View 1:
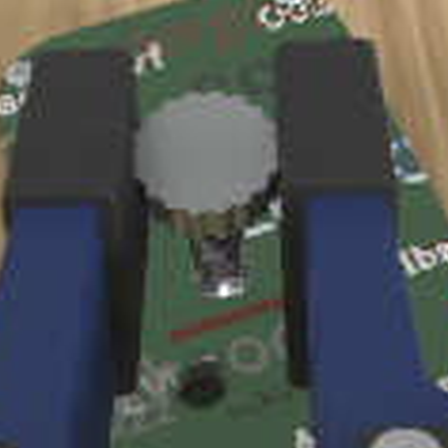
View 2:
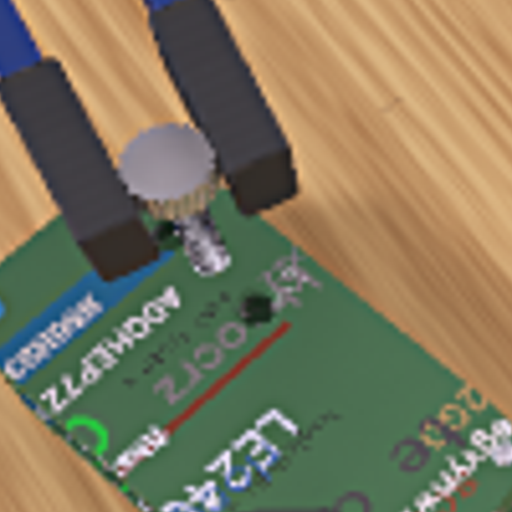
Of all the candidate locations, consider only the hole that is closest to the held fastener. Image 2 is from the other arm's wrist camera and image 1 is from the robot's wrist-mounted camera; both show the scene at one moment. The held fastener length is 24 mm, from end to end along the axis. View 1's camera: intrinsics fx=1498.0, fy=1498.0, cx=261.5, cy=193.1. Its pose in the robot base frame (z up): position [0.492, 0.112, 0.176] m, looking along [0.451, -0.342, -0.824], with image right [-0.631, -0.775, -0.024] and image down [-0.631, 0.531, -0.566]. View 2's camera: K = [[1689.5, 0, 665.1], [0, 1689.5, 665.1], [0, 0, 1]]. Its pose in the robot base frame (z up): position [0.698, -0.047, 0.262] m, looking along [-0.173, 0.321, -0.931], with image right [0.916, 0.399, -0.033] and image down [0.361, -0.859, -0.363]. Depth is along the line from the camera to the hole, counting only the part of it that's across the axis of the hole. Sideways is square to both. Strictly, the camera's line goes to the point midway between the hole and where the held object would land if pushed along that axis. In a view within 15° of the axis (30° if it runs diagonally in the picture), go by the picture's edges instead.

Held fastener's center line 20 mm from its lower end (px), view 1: (208, 172)
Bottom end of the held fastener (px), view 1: (221, 276)
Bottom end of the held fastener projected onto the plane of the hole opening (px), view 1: (229, 360)
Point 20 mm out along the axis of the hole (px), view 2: (222, 236)
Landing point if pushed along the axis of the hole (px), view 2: (242, 326)
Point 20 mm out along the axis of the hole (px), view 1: (189, 293)
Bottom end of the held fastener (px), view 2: (210, 260)
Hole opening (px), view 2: (255, 306)
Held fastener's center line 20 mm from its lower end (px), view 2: (173, 177)

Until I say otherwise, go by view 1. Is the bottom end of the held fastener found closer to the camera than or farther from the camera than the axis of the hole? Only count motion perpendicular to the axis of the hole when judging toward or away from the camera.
Farther

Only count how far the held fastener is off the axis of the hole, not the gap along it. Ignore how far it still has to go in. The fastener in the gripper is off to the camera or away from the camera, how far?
Away from the camera, 2.2 mm.
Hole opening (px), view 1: (200, 380)
